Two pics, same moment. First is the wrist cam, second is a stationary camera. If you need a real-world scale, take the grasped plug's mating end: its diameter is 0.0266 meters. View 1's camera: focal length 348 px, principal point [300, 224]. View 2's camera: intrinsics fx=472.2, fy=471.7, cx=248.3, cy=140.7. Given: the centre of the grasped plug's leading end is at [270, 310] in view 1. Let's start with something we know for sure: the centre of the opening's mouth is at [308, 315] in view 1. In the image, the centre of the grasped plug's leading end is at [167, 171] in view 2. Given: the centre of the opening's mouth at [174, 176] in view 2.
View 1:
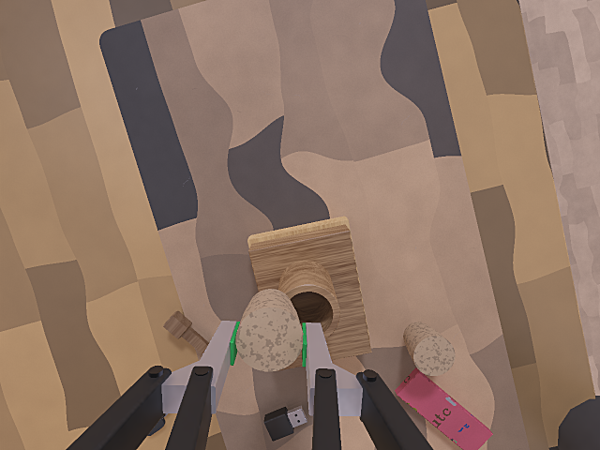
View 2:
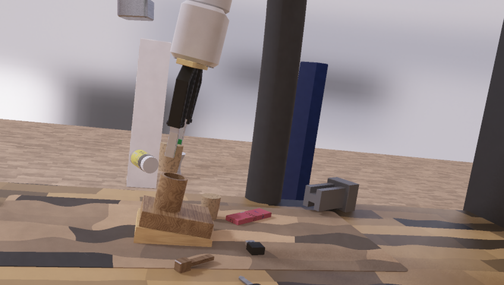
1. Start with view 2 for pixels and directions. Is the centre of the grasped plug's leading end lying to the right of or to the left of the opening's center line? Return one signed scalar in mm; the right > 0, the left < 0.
-9.5
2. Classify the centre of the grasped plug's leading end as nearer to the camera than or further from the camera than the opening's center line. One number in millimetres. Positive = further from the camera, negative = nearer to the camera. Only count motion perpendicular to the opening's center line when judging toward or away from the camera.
-18.6
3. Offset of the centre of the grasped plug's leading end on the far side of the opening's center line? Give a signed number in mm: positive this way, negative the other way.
-18.6
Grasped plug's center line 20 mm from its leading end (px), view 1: [270, 326]
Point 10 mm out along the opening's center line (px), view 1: [309, 324]
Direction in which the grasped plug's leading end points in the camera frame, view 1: [-0.07, -0.13, 0.99]
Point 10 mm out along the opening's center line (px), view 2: [176, 168]
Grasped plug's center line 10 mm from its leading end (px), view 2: [169, 163]
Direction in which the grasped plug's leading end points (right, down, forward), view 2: [-0.17, 0.98, 0.08]
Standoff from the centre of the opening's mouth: 8.7 mm
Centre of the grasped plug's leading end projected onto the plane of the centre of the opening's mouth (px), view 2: [166, 177]
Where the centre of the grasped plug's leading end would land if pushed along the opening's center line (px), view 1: [271, 302]
